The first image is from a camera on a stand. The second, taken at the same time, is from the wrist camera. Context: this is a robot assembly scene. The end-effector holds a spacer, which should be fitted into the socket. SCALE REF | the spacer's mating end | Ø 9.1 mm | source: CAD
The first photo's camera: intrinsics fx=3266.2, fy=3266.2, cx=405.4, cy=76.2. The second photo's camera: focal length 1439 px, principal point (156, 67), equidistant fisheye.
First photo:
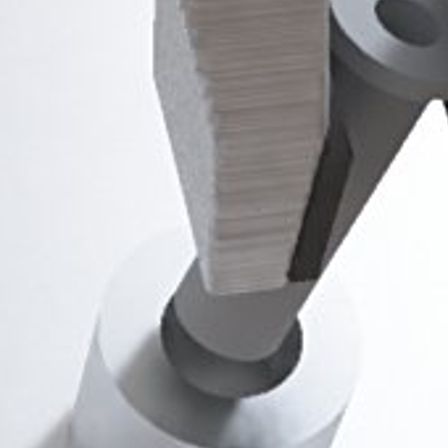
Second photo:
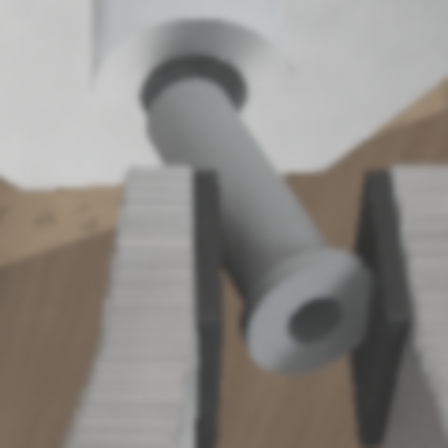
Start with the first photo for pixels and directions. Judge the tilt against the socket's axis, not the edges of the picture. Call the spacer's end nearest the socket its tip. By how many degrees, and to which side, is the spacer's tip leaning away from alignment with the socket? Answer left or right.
10 degrees, left
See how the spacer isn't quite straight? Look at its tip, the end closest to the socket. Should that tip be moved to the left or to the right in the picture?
Right
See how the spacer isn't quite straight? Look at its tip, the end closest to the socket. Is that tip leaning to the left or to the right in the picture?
Left
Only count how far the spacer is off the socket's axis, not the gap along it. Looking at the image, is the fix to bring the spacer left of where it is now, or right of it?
The fix is to bring it right.
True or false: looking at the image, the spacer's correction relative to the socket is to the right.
True
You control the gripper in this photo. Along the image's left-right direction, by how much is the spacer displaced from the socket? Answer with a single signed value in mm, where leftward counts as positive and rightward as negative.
+1 mm
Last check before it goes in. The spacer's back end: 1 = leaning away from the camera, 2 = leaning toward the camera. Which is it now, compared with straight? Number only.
1
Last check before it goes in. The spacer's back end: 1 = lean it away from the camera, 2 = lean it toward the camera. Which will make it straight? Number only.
2
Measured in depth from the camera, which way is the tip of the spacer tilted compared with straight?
Toward the camera
